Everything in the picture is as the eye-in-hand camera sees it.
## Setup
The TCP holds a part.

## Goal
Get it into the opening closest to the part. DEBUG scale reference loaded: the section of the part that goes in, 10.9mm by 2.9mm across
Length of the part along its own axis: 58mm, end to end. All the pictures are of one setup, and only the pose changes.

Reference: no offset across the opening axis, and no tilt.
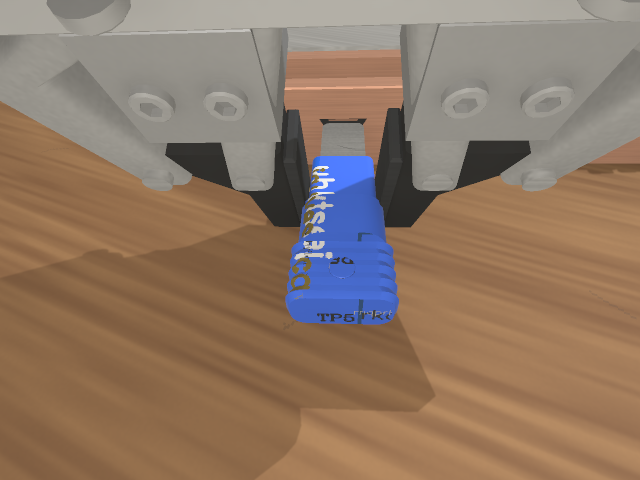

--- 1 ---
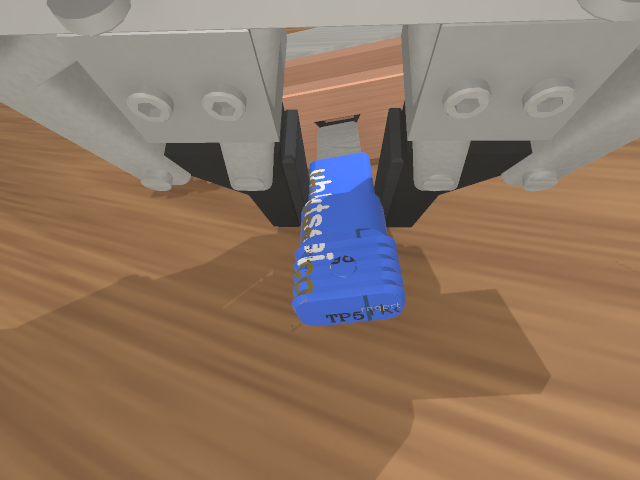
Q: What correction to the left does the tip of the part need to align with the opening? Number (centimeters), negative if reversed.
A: -0.01
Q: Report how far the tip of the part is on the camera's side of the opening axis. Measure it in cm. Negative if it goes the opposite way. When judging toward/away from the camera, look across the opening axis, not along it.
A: -0.03
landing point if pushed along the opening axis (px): (337,125)
